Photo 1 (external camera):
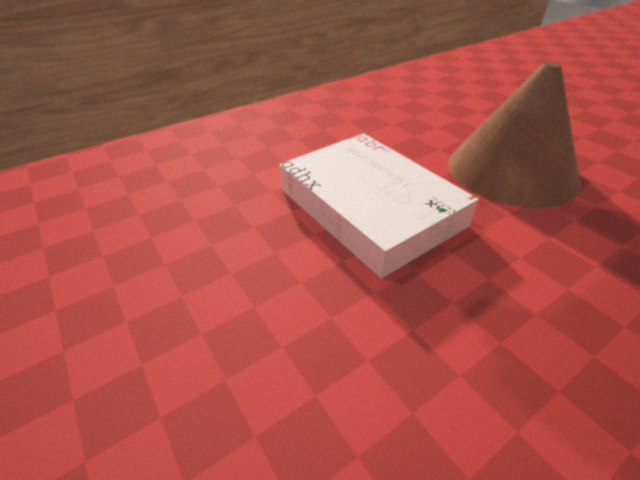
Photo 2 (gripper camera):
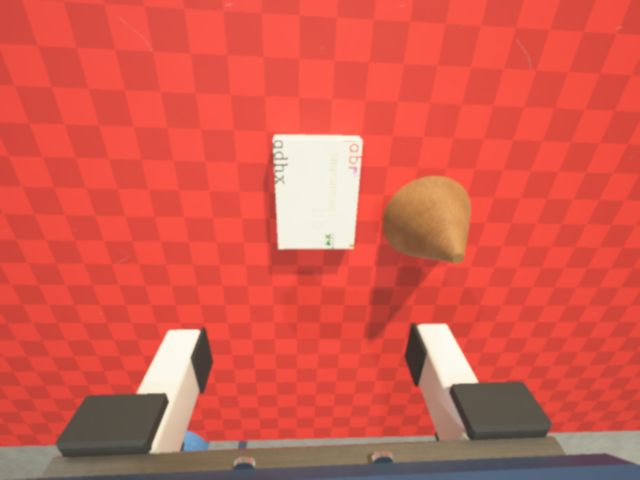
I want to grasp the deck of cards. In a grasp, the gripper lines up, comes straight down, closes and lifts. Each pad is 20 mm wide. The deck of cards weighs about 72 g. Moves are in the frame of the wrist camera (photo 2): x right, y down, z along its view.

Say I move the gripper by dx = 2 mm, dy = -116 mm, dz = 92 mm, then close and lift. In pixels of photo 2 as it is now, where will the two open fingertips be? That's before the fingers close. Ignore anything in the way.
[259, 133] and [373, 134]

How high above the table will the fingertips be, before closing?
9 mm

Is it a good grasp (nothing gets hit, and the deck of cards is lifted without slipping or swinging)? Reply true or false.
true

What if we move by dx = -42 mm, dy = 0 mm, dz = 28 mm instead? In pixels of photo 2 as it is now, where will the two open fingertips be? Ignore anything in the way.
[144, 325] and [308, 321]

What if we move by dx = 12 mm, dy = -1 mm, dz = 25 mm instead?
[252, 324] and [416, 320]
